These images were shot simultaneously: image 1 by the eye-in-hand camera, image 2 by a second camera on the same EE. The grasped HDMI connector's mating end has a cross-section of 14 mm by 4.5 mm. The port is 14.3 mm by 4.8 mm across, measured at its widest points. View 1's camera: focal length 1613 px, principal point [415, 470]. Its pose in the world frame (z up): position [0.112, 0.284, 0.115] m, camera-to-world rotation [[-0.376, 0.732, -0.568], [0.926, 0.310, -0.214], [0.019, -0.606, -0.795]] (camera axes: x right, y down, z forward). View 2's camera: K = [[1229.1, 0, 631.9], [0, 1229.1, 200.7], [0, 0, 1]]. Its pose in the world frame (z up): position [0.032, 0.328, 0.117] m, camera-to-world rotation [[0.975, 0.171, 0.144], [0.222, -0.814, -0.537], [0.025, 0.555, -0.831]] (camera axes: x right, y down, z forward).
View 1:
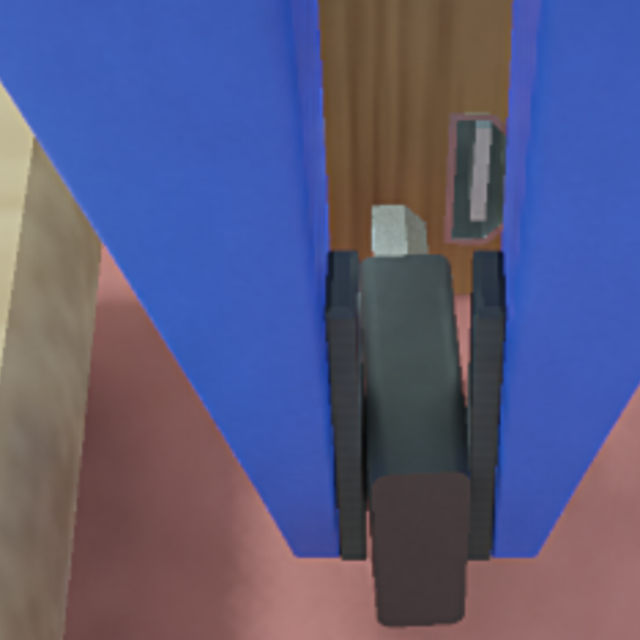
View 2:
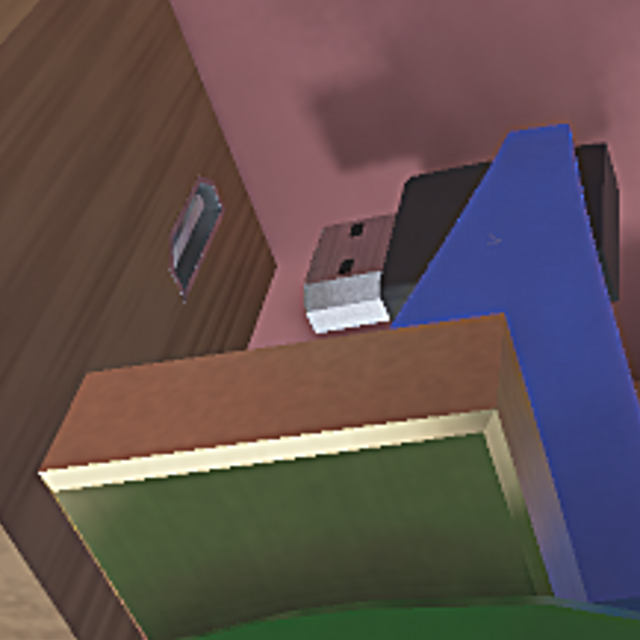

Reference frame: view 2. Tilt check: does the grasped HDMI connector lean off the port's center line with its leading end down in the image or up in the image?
Down
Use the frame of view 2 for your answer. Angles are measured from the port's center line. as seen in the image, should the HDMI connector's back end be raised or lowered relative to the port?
it should be lowered.
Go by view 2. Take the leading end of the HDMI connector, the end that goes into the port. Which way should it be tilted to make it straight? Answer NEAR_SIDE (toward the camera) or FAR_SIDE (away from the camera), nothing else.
NEAR_SIDE
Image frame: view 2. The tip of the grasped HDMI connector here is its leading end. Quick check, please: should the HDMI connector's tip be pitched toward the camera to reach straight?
Yes
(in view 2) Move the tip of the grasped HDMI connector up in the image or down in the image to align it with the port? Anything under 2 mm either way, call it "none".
Up
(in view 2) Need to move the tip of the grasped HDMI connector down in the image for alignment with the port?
No
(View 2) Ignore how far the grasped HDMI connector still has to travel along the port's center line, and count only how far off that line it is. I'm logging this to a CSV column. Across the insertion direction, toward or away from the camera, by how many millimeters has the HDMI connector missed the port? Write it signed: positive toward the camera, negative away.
-3.9
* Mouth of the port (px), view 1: [480, 181]
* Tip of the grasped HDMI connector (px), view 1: [398, 263]
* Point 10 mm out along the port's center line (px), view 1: [483, 260]
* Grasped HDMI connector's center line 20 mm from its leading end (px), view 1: [412, 442]
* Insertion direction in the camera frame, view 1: [0.00, -0.80, 0.61]
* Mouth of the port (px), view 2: [195, 229]
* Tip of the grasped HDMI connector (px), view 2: [319, 272]
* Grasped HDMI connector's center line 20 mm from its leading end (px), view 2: [506, 237]
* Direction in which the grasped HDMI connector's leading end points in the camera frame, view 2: [-0.98, 0.18, 0.12]
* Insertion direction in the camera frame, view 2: [-0.99, 0.15, 0.07]
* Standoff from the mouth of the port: 10.7 mm
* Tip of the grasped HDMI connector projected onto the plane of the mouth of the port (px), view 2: [220, 287]
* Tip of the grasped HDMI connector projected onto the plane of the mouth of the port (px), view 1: [399, 179]
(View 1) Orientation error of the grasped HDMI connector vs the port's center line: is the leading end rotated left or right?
Left
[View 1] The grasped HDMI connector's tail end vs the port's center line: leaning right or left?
Right
